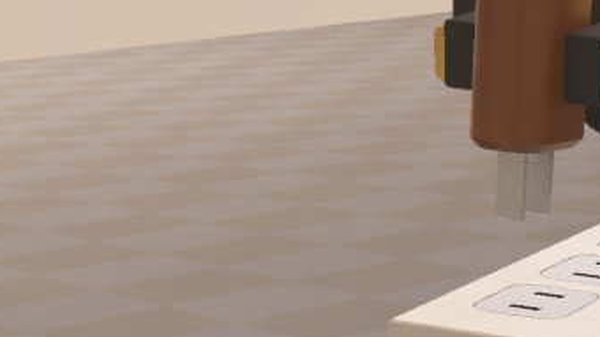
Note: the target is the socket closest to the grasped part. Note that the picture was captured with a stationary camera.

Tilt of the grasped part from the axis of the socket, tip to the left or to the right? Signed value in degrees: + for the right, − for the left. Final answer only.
-2
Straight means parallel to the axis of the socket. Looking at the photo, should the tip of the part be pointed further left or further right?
It should be pointed further right.
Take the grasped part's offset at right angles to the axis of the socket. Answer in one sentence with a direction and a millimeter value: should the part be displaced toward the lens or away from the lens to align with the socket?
It should be displaced 2 mm away from the lens.
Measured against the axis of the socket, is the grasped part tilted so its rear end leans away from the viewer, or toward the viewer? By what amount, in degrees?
4° away
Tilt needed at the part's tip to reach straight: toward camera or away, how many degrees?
Away, 4°
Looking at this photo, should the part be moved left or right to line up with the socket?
It should be moved right.
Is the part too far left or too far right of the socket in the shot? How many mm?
Left, 4 mm
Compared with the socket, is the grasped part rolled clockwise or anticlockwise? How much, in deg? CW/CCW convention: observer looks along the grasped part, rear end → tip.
2° clockwise
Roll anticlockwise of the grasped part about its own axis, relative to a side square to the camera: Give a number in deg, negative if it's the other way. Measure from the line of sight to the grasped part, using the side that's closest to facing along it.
-26
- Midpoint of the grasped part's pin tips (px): (522, 217)
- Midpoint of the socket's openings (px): (537, 301)
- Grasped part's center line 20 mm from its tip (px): (527, 125)
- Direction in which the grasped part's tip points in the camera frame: [-0.08, 0.97, 0.21]
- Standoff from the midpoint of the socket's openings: 19 mm
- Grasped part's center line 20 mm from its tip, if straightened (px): (525, 126)
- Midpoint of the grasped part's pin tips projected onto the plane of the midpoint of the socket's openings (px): (520, 303)
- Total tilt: 4°
